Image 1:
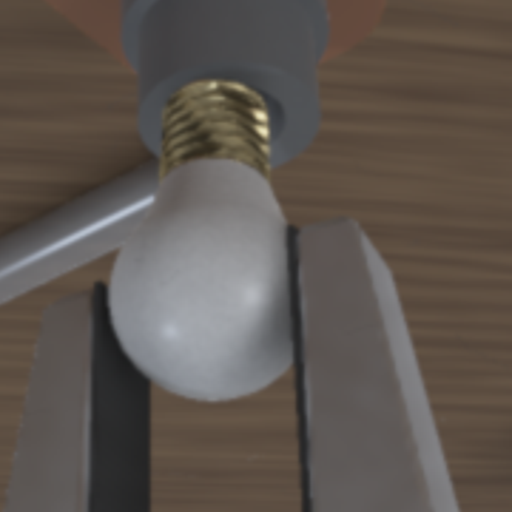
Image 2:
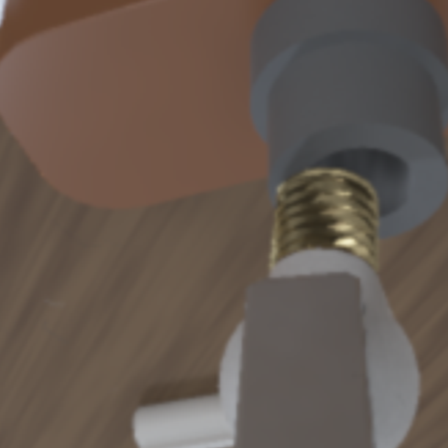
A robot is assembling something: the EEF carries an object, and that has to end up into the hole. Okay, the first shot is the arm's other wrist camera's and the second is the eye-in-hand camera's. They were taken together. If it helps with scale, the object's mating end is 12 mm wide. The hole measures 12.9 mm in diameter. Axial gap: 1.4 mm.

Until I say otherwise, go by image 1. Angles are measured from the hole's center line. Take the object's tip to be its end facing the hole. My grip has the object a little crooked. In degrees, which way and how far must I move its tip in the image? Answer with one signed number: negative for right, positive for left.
2.2°

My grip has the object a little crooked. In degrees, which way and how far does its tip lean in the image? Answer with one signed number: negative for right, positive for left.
-2.2°

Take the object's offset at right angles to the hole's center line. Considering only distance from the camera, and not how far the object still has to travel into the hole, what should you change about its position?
Move it farther from the camera

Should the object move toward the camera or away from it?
away

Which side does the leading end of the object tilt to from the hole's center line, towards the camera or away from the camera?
away

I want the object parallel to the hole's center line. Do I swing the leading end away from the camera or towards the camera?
towards

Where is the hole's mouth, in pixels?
(229, 121)

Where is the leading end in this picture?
(215, 113)

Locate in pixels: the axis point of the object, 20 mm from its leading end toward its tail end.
(213, 256)

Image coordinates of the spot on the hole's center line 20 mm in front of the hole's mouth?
(236, 269)

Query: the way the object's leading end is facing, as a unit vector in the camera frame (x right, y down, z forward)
[0.00, -0.84, 0.54]

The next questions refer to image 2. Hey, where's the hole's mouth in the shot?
(359, 185)

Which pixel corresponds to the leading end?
(327, 198)

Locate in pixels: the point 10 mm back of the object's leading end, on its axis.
(324, 268)

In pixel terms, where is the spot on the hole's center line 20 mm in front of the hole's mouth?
(369, 327)

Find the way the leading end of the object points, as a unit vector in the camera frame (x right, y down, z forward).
[0.03, -0.87, 0.48]

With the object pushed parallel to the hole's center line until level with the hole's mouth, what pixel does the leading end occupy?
(326, 188)

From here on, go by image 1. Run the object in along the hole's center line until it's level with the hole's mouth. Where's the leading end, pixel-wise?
(215, 103)
